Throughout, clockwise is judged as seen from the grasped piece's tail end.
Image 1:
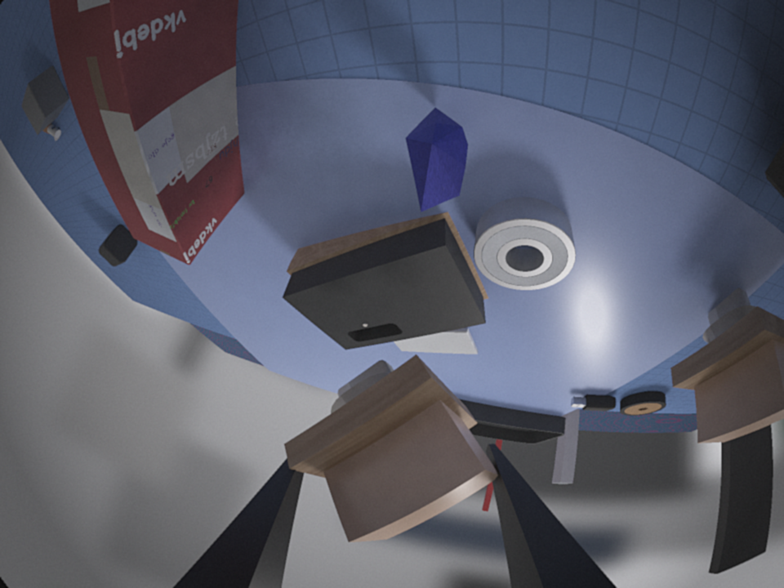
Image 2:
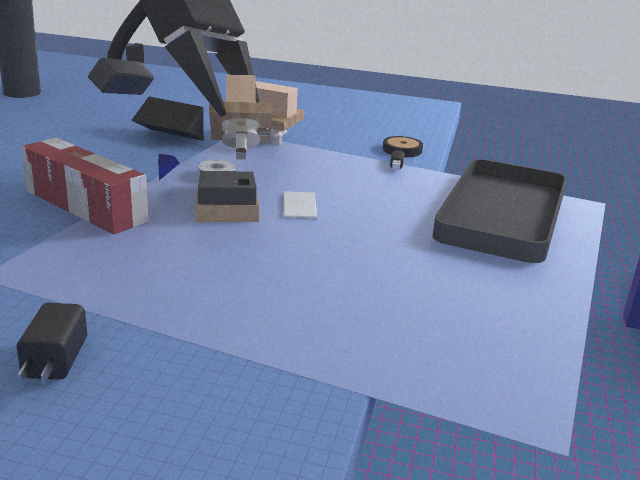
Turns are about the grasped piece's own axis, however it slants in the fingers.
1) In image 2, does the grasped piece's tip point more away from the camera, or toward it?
Toward

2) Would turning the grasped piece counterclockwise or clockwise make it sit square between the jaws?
Clockwise
